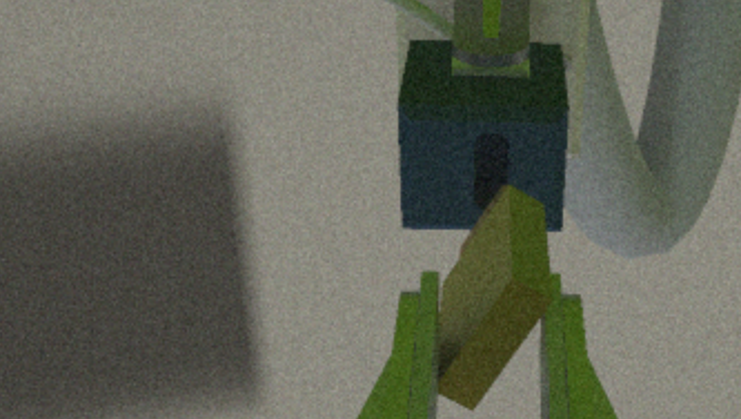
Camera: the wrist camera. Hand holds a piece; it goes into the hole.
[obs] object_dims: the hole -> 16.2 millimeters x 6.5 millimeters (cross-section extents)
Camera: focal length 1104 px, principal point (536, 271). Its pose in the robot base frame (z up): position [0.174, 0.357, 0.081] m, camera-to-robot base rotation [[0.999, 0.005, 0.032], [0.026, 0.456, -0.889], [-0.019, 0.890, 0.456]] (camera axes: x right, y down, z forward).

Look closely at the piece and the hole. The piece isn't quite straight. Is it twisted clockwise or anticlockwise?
clockwise
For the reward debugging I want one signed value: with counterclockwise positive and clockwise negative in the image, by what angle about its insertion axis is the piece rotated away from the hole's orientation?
-31°
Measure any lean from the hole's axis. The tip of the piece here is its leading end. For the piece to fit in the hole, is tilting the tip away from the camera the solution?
No
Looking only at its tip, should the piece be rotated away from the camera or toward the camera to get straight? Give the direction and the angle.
Toward the camera, 6°
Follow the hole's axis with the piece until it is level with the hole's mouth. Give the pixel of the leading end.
(494, 127)
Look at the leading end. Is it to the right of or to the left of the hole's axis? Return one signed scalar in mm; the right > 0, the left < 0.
0.4
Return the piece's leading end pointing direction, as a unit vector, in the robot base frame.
[-0.01, -1.00, 0.00]
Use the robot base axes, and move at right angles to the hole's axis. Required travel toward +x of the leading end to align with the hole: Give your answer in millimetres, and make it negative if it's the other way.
-0.5
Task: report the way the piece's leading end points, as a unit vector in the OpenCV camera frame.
[-0.03, -0.46, 0.89]
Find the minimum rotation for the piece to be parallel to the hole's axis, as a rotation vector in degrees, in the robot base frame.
[6, 0, 0]
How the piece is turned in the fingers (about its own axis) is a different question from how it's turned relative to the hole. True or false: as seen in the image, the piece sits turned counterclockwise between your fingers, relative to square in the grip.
False
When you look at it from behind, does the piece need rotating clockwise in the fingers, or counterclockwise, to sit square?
counterclockwise
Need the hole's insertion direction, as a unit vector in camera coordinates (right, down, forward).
[-0.02, -0.54, 0.84]
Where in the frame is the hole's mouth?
(491, 172)
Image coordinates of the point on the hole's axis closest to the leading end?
(489, 272)
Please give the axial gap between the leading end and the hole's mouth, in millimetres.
35.3
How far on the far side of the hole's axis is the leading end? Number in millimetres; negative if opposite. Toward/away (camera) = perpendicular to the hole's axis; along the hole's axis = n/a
-9.4
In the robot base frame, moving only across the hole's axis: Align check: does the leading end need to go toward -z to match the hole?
no
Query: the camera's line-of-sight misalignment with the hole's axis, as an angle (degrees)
27
